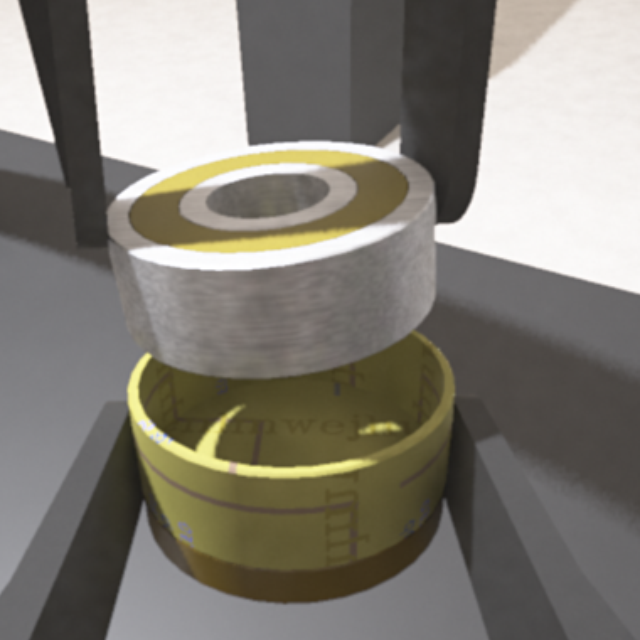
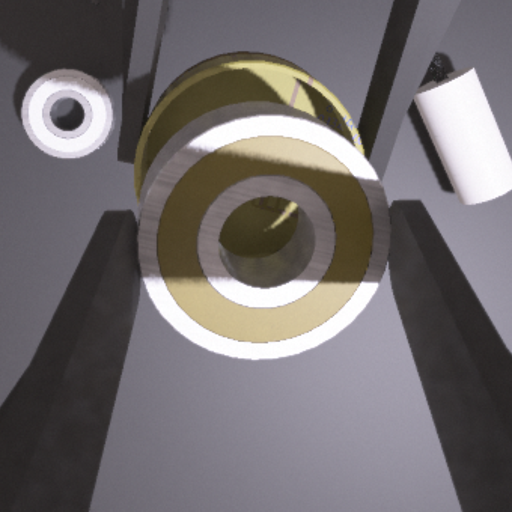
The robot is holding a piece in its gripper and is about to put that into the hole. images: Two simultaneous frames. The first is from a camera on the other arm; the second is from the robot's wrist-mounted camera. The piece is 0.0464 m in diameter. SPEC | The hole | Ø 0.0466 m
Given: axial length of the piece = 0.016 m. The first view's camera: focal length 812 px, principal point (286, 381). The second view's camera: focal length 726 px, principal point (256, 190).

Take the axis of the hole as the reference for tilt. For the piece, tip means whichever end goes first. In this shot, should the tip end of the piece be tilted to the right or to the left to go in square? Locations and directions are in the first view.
It should be tilted to the left.

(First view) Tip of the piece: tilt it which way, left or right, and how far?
4° to the left

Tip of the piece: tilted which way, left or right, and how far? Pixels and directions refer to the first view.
4° to the right

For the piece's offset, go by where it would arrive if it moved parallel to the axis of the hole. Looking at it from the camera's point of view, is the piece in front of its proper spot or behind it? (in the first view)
behind

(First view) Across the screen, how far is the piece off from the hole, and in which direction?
1 mm to the left

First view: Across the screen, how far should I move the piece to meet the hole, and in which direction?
1 mm to the right
